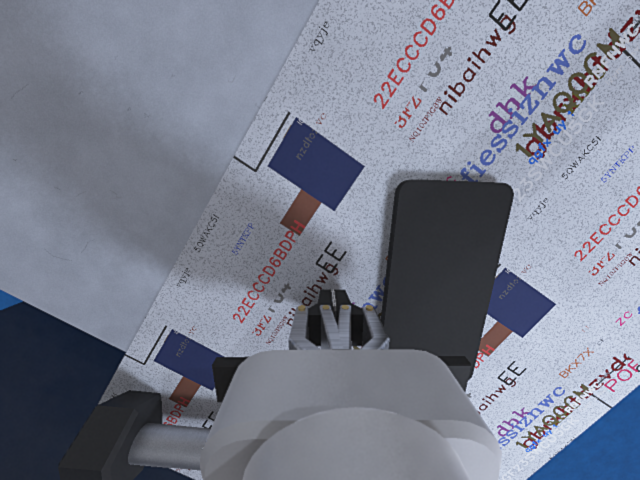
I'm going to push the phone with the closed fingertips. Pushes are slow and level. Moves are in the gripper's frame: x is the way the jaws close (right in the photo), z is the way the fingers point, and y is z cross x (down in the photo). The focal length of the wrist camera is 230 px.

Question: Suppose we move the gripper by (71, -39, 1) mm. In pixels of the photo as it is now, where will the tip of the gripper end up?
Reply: (431, 253)

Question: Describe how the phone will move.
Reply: It slides, and turns clockwise by about 25° (seen from above).
